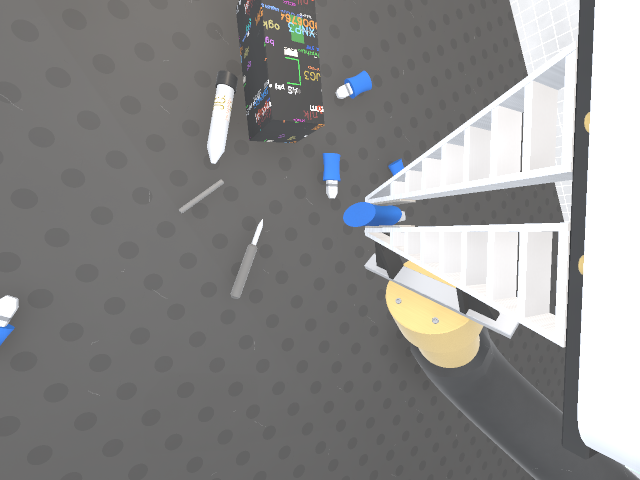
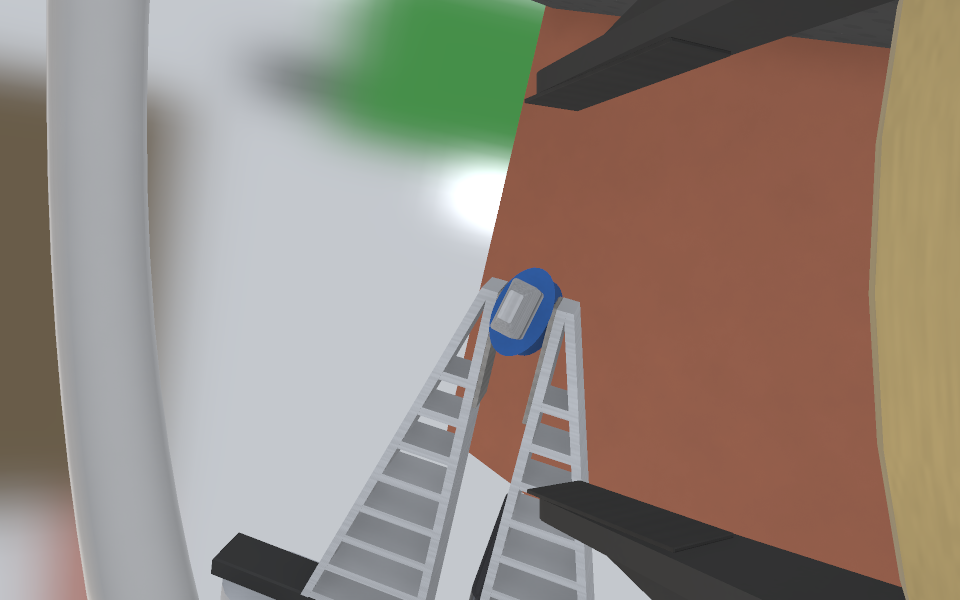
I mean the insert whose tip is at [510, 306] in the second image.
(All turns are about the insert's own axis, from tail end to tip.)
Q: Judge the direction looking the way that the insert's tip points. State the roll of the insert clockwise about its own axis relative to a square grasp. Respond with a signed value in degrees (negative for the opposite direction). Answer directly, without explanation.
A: -10
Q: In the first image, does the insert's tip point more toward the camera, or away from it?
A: Away
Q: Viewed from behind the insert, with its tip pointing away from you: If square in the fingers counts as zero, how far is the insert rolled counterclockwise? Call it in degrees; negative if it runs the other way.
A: +10
